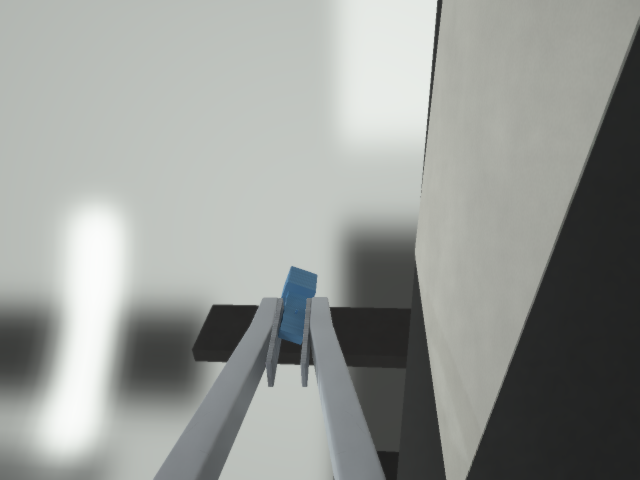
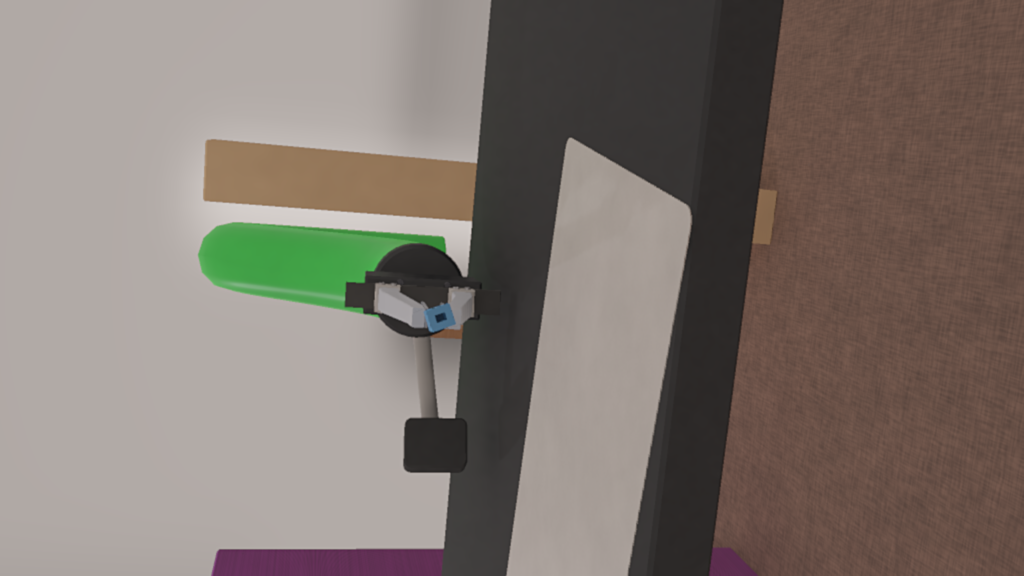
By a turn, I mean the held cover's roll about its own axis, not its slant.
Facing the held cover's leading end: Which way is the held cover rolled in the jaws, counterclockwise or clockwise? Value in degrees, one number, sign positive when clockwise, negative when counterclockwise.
-21.2

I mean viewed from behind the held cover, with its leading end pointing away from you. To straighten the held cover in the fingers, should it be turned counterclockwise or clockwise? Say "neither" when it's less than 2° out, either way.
counterclockwise
